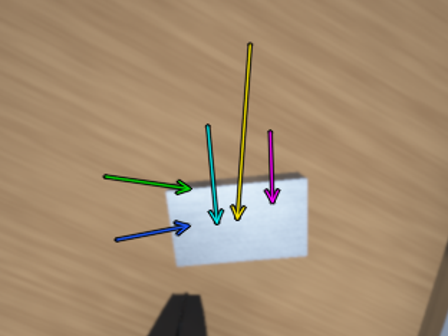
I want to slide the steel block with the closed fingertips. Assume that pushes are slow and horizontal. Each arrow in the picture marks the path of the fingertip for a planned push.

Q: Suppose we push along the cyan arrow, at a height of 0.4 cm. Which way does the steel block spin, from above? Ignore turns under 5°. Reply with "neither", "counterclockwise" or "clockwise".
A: counterclockwise
